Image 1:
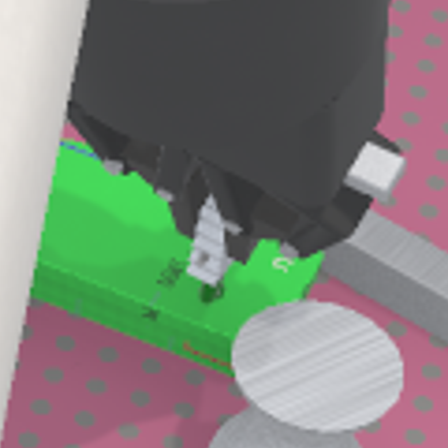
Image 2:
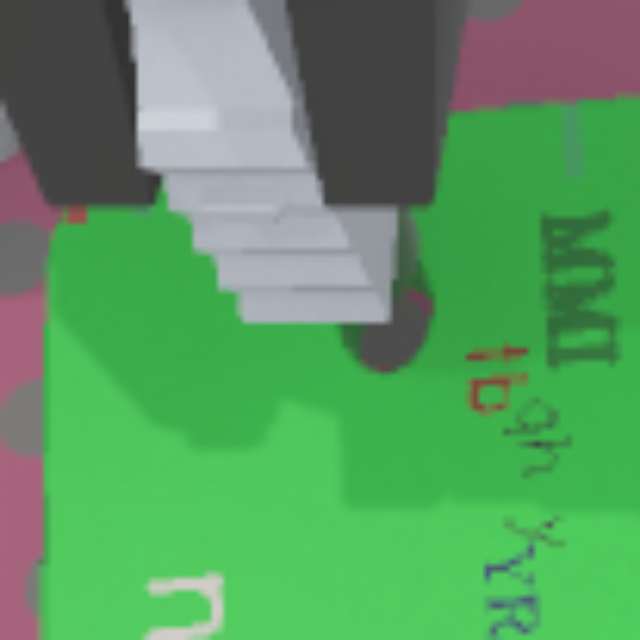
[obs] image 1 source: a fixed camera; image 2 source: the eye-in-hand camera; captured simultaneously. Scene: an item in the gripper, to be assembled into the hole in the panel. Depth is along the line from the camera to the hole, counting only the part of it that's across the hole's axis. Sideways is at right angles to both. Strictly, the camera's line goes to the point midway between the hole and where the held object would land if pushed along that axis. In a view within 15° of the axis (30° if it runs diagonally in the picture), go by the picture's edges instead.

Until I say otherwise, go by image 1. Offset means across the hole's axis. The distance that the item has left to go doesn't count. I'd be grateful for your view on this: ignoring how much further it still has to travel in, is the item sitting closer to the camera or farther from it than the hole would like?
closer

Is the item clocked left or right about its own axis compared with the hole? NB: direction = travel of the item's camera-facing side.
Left

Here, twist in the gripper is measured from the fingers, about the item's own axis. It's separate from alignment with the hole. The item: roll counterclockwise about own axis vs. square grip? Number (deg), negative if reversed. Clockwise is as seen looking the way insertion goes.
0

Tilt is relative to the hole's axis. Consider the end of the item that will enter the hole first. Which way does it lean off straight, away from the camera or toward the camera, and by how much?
Away from the camera, 2°

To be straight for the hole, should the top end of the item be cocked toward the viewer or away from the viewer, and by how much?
Away from the viewer, 2°
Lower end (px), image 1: (208, 296)
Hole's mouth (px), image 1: (213, 289)
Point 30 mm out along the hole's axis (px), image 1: (232, 206)
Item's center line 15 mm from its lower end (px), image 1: (218, 257)
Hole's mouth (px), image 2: (384, 307)
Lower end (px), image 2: (384, 262)
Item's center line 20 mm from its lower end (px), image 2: (316, 125)
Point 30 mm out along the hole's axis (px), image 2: (291, 113)
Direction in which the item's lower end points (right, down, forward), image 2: [0.03, 0.41, 0.91]
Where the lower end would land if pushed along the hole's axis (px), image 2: (385, 263)
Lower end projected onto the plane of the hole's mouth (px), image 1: (208, 296)

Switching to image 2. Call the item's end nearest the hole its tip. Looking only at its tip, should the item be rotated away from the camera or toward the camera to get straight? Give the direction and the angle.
Away from the camera, 2°

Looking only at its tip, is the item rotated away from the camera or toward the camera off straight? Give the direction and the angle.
Toward the camera, 2°
